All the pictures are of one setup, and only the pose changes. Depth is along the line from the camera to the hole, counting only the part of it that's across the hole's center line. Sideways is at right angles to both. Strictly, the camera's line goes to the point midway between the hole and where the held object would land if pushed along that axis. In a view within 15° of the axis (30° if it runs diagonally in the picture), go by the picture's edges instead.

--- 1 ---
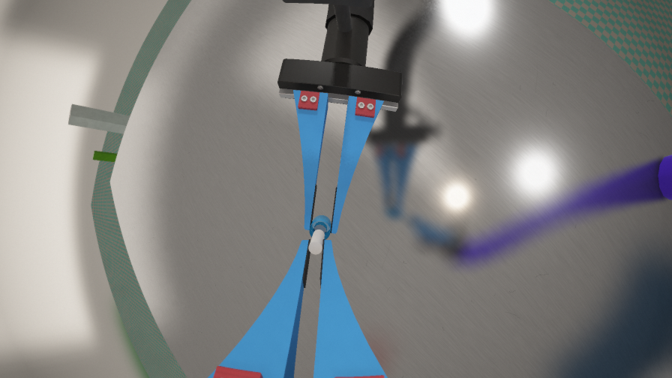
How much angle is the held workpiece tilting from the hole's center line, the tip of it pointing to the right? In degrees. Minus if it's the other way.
0

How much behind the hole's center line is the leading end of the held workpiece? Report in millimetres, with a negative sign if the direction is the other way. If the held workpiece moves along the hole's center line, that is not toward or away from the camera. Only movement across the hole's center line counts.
0.0
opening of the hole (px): (319, 231)

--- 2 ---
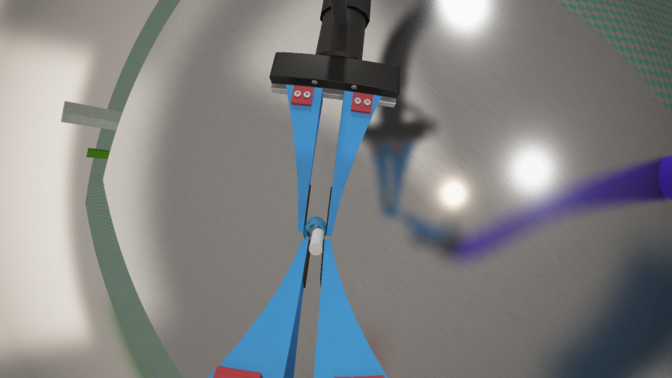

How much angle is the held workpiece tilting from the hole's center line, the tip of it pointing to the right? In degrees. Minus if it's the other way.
-1

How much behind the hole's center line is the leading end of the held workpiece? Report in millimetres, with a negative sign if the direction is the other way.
-1.1
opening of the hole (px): (314, 233)

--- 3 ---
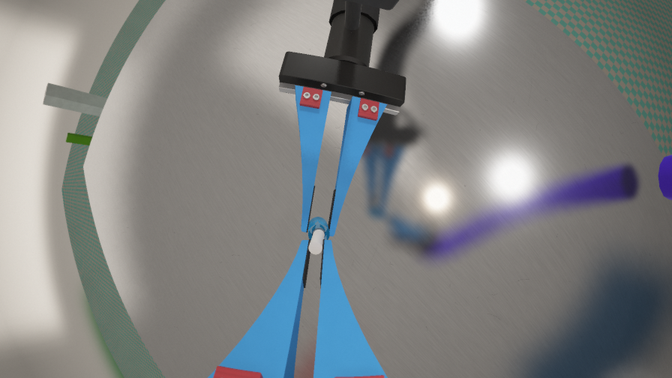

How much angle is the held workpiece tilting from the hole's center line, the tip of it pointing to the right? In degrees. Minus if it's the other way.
6

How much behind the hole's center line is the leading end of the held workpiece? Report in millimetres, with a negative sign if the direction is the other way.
-1.4
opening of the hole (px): (318, 234)

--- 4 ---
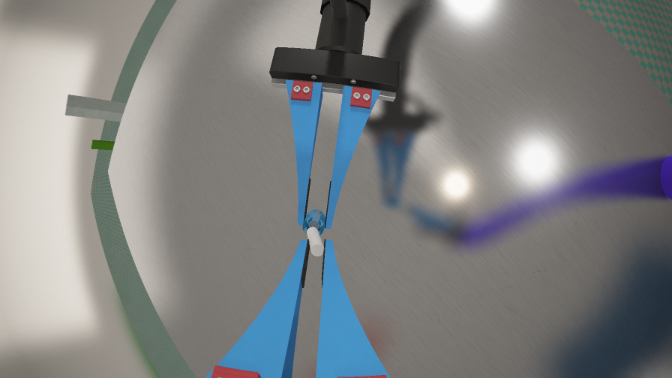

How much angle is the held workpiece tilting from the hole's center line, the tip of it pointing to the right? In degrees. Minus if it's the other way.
-12

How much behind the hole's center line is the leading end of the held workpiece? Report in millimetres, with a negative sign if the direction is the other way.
1.5
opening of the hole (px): (313, 227)

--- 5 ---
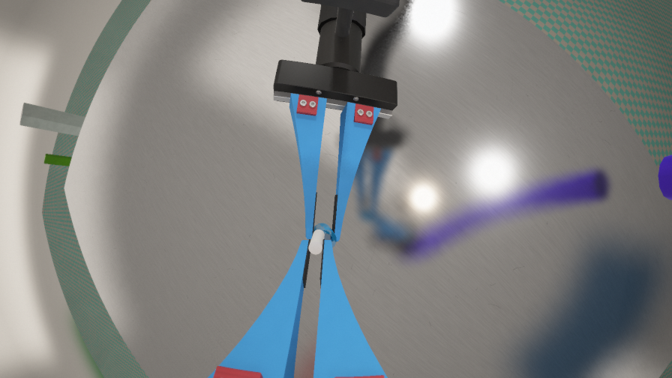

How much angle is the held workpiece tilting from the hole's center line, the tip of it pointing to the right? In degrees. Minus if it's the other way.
10

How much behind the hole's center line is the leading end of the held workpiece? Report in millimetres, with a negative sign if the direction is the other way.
-7.9
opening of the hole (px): (325, 240)

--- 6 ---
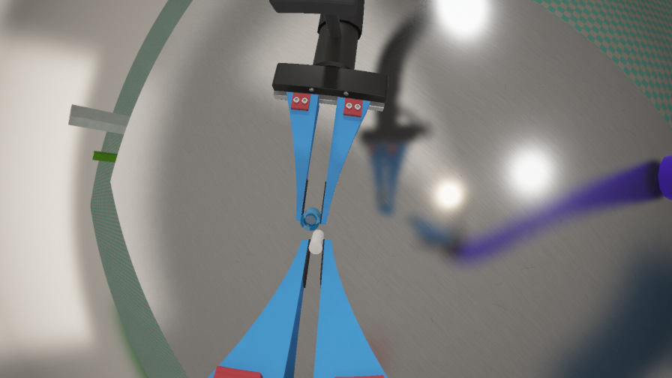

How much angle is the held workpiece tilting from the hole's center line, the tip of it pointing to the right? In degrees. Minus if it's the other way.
-1

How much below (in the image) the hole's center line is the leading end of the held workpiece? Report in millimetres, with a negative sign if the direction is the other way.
4.0
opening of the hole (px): (309, 221)

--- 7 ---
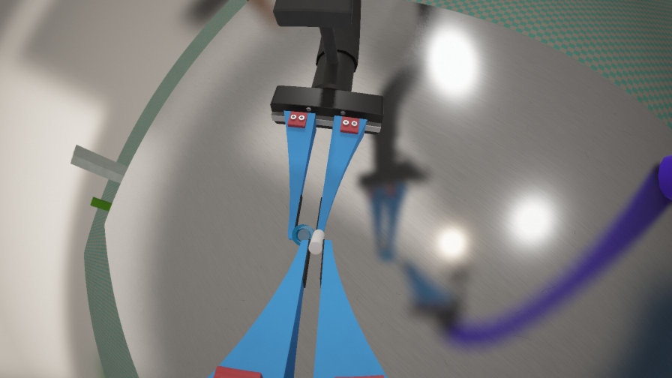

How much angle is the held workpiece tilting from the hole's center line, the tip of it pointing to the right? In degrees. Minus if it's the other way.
1

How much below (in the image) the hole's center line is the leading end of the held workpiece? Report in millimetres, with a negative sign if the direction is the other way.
-0.2
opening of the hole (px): (302, 235)

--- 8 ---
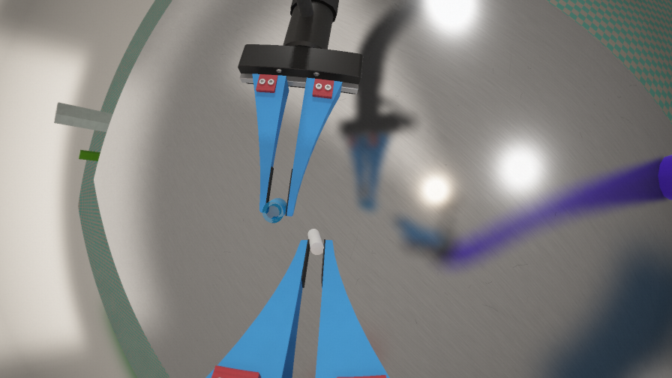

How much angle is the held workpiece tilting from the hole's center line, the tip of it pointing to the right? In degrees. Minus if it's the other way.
-7

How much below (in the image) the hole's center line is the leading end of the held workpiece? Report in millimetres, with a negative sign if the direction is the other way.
15.2
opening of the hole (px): (272, 212)
